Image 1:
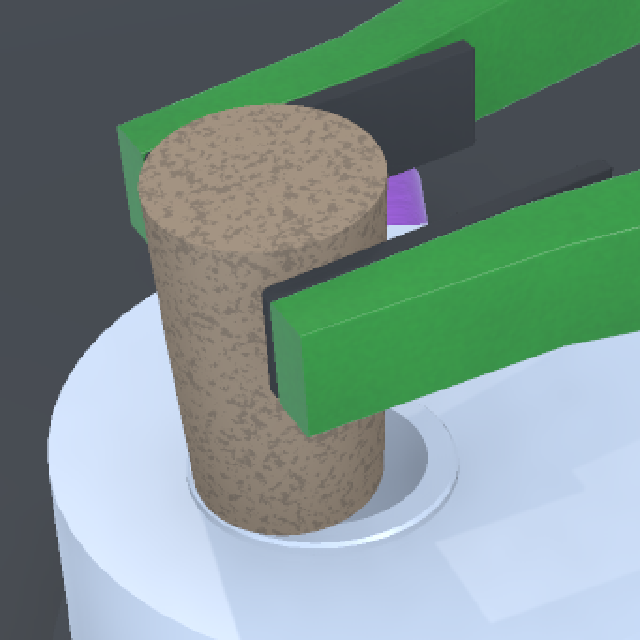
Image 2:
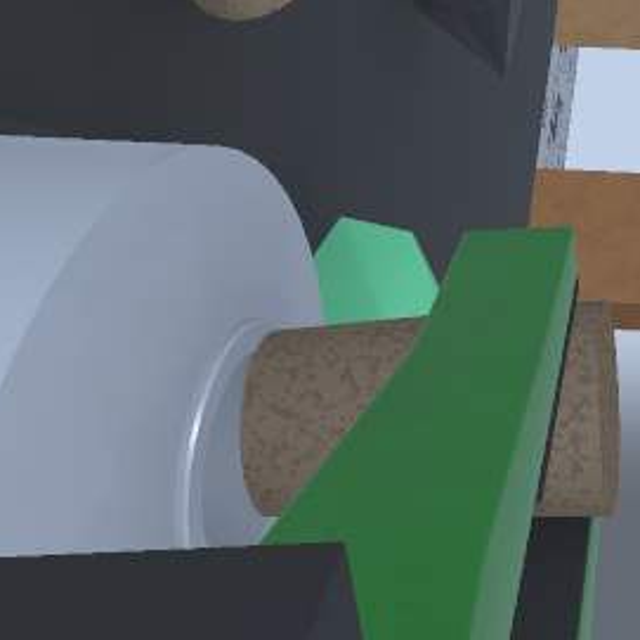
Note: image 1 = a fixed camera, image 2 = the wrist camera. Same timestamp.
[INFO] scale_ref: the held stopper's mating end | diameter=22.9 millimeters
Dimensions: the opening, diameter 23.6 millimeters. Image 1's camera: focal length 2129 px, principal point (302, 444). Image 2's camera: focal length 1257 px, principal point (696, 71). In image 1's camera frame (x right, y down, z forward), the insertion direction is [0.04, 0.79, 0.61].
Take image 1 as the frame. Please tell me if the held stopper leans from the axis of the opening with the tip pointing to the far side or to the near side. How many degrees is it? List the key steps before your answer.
If it were straight, the held stopper would be seen about 52° from end-on
It's seen about 46° from end-on
Its back end leans 52 - 46 = 6° to the near side, so its tip points to the far side
Final answer: far side, 6°

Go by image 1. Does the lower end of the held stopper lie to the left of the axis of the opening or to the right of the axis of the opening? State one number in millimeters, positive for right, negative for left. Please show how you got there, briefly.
Tip at (288, 467), opening at (322, 457)
Gap along the axis ≈ 1.3 mm
Pushed straight in, it lands at (288, 476)
Its miss has a component of 34.0 px left
Scale that way ≈ 9.03 px/mm
Offset = 34.0 / 9.03 = 3.8 mm
Final answer: -3.8

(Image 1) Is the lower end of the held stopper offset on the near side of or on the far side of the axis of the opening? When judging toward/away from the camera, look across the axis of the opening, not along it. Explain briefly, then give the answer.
Image 1: tip at (288, 467), opening at (322, 457)
Image 2: tip at (274, 422), opening at (248, 455)
Let g be the gap along the axis, d the offset away from image 1's camera, and s the offset to the right in image 1
s ≈ -3.8 mm
In image 1 it looks -0.9 mm out along the axis: 0.79 g + 0.61 d + 0.01 s = -0.9
In image 2 it looks -3.9 mm across the axis (down is positive): 0.98 d + 0.2 s = -3.9
Solving: g = 1.4 mm, d = -3.2 mm
Final answer: near side

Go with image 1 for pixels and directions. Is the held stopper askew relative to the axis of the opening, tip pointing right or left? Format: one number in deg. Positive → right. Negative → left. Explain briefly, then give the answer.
Tip at (288, 467)
30 mm back along its center line: (269, 251)
If it were straight, that would be at (276, 234)
The difference has a component of 7.9 px left
At about 9.93 px/mm, that's 7.9 / 9.93 = 0.8 mm
Its back end leans asin(0.8 / 30) = 2° that way, so its tip points right
Final answer: 2
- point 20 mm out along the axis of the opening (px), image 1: (316, 307)
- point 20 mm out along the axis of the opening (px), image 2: (420, 466)
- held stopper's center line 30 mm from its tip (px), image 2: (529, 409)
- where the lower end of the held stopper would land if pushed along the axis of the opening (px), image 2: (263, 421)
